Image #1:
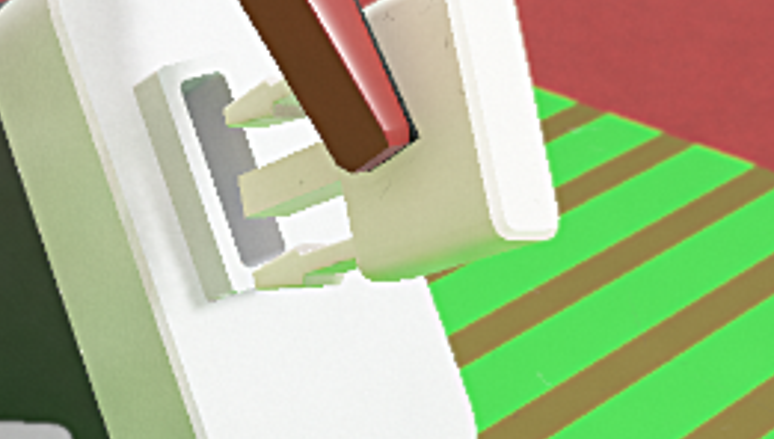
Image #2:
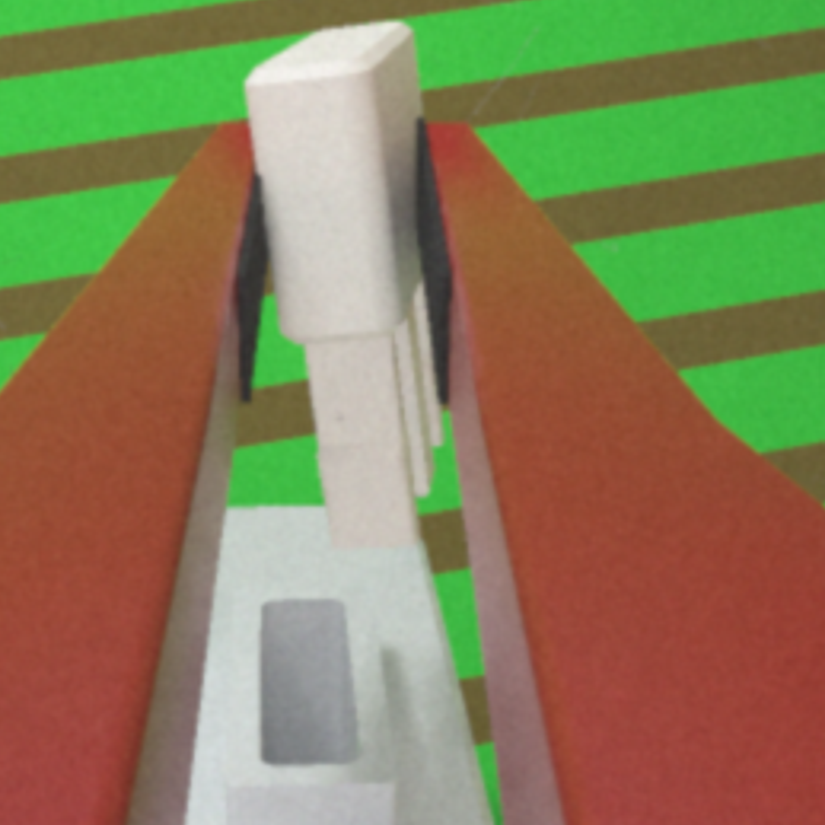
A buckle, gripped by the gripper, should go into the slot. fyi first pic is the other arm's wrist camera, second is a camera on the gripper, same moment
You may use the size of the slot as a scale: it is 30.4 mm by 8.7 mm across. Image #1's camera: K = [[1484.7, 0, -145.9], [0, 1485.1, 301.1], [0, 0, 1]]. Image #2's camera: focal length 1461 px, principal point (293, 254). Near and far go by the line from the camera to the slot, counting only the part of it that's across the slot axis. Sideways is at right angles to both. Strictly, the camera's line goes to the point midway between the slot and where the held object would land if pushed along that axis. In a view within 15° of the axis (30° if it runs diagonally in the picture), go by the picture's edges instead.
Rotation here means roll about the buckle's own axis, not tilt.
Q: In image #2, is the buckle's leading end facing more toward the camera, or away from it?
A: away
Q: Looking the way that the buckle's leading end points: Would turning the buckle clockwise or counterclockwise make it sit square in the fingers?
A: counterclockwise
